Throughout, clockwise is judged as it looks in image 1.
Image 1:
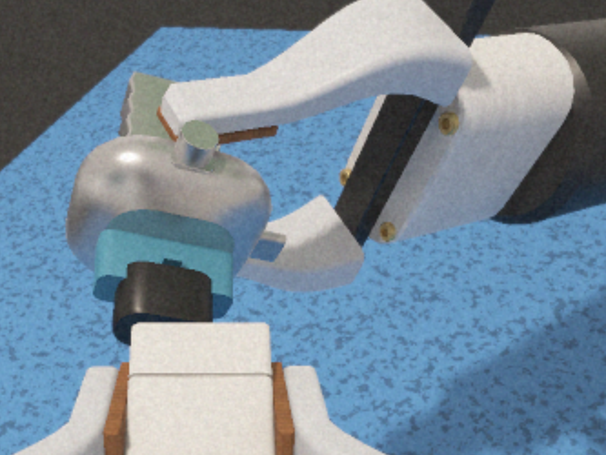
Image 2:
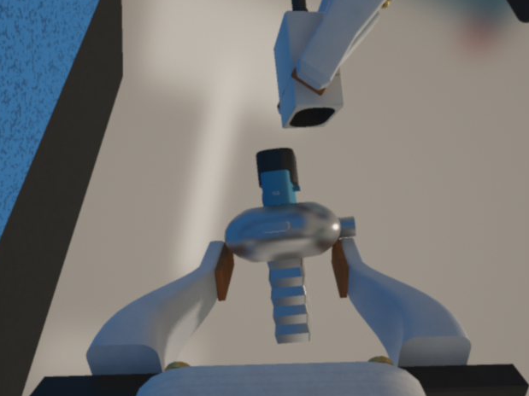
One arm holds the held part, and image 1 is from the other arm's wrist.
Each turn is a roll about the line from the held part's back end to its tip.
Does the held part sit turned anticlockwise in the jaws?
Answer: No
